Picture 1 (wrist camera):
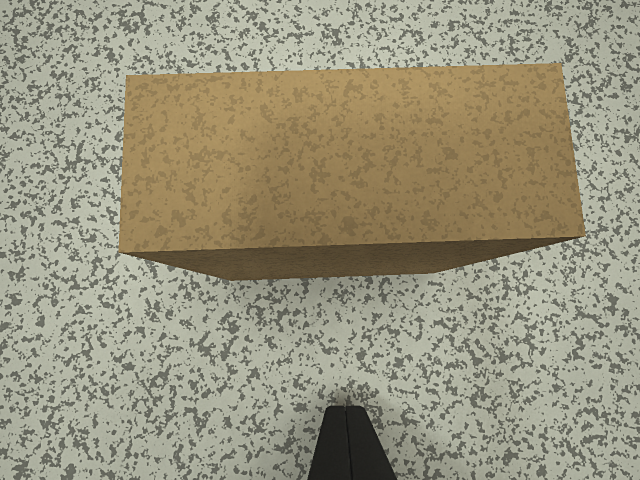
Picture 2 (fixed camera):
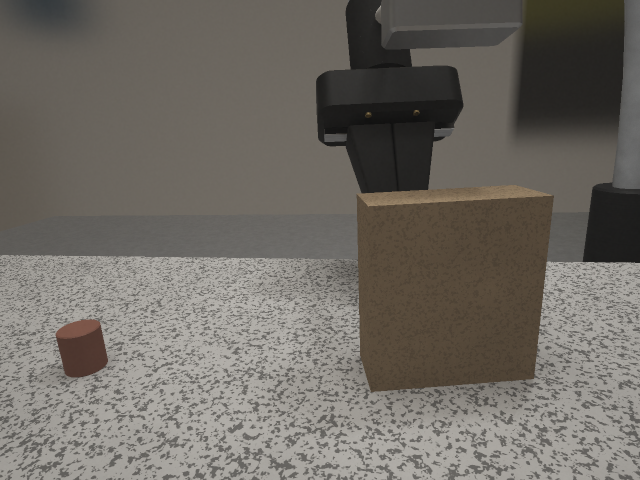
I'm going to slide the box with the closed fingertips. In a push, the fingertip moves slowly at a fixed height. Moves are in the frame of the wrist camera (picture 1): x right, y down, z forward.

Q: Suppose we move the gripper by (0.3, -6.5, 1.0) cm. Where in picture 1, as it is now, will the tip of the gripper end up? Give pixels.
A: (349, 224)

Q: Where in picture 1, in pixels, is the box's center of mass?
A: (336, 211)

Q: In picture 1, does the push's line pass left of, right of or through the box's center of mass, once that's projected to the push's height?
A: Right of it

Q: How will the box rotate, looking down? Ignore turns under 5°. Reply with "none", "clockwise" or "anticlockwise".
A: anticlockwise

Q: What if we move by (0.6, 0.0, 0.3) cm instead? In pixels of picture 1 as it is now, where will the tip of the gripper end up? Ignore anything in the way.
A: (360, 408)

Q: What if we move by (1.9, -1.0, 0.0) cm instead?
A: (400, 384)

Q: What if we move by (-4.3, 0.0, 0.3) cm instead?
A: (222, 407)
